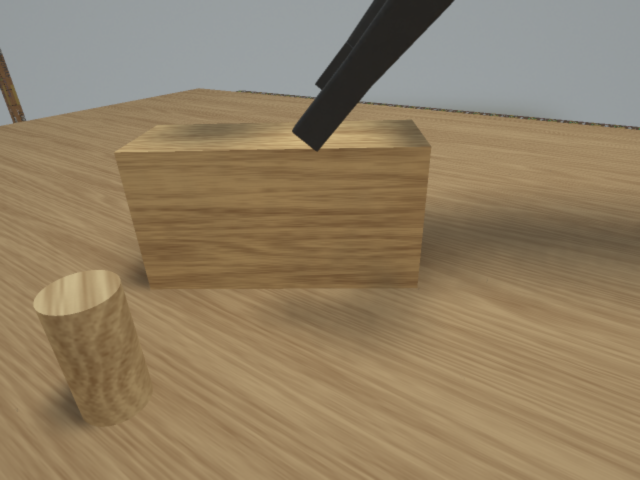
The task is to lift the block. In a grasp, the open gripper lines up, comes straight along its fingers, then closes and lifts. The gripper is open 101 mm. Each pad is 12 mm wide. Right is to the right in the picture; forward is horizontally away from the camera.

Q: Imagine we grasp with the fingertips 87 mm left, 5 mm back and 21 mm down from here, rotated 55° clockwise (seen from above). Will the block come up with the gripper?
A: No.
